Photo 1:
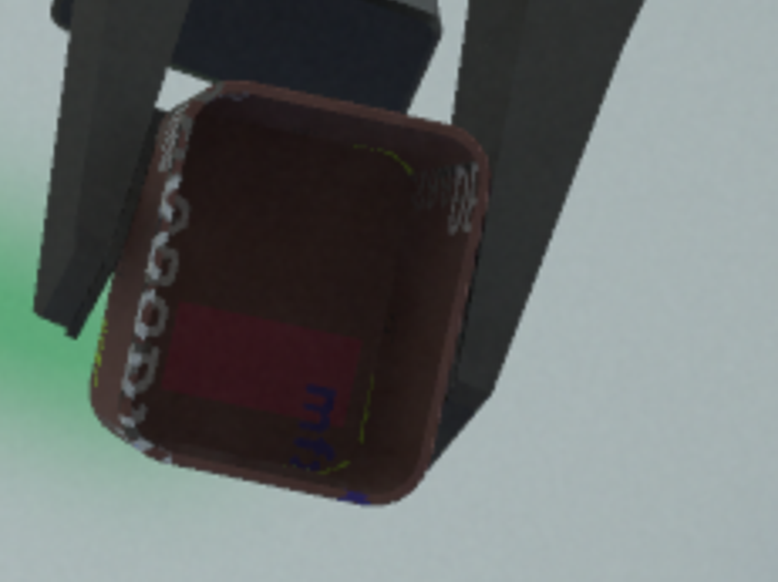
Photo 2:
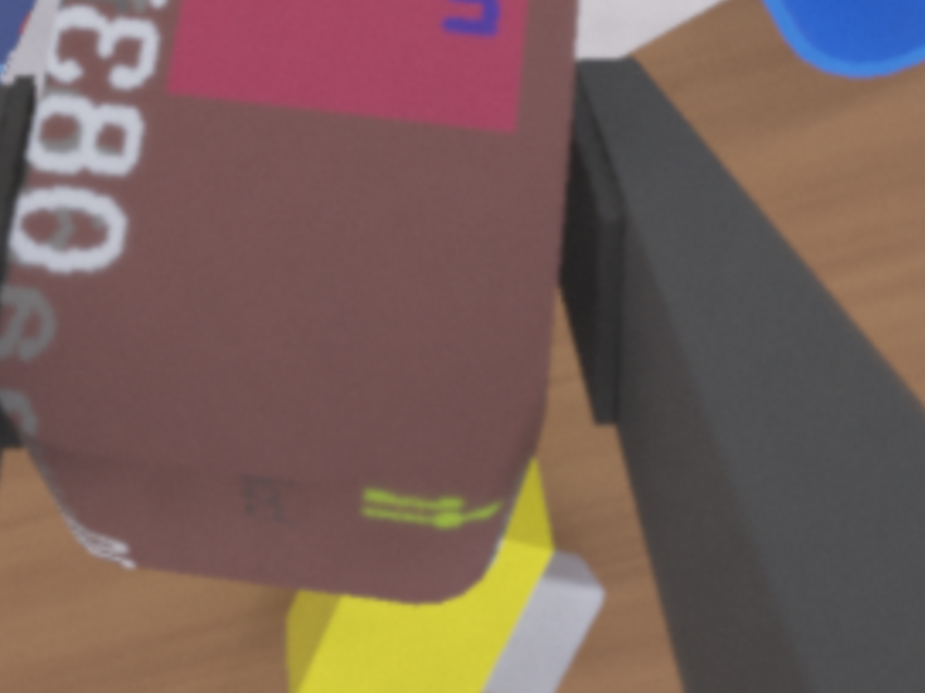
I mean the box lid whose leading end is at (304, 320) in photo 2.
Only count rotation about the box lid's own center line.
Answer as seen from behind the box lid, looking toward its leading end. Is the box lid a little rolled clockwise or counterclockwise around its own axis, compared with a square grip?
Clockwise
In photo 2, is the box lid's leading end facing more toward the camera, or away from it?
Away
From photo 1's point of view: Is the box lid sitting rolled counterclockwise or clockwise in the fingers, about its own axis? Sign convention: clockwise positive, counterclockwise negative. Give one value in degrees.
-10
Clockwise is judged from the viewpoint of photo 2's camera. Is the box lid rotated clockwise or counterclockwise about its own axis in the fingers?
Clockwise
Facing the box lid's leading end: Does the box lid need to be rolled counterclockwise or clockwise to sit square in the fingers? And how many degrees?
Clockwise, 10°
